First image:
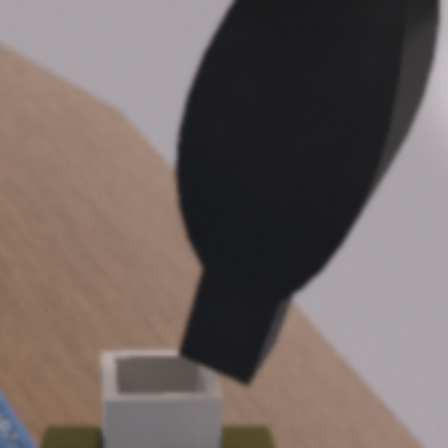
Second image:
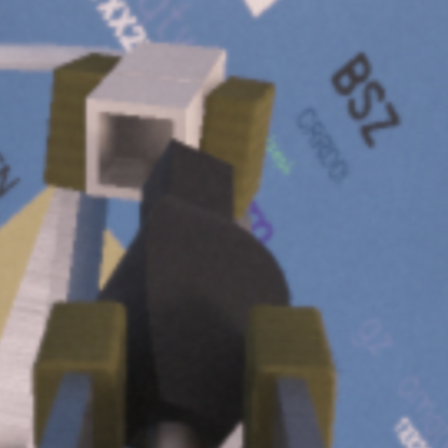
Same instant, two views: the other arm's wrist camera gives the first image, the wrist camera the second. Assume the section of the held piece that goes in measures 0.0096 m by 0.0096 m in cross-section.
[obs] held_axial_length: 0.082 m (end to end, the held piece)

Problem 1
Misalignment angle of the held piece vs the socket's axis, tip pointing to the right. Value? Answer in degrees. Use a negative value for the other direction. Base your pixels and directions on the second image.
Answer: -9

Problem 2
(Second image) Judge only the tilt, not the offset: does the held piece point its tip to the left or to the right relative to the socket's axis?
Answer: left

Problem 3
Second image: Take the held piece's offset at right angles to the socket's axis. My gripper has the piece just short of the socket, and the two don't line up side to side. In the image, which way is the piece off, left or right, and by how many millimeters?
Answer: Right, 8.2 mm

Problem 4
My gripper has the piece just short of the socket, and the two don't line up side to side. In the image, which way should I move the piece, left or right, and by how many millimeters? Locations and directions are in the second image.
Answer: Left, 8.2 mm

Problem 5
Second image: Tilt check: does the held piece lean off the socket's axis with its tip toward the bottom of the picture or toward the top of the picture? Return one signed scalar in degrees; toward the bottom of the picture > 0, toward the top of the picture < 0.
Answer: -17

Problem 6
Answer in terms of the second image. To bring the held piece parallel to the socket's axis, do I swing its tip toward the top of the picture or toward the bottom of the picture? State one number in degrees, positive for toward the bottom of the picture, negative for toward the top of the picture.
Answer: 17

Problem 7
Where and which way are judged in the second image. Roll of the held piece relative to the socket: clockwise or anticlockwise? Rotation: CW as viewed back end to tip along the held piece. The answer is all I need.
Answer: clockwise

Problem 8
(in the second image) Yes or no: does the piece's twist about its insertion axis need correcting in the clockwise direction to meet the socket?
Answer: No

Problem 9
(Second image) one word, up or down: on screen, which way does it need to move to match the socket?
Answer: up

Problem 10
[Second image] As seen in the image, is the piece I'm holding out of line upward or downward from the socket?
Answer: downward

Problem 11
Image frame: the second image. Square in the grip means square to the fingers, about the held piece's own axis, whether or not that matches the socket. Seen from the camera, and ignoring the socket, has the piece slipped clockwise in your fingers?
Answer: Yes

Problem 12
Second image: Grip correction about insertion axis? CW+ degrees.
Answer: -26°
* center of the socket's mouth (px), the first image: (159, 373)
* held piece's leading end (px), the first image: (226, 351)
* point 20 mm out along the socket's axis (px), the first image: (161, 216)
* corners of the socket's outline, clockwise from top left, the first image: (114, 356), (198, 355), (206, 392), (117, 394)
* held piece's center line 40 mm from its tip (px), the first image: (333, 29)
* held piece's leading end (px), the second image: (187, 174)
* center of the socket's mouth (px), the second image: (134, 152)
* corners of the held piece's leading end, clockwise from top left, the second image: (172, 138), (231, 163), (200, 209), (143, 185)
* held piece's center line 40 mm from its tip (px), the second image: (181, 377)
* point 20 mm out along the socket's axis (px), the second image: (100, 201)
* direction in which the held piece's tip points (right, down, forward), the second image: [0.00, -0.72, 0.69]
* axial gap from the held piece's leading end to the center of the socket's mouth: 3.5 mm
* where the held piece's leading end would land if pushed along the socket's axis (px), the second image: (191, 166)
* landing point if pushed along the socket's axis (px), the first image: (225, 376)
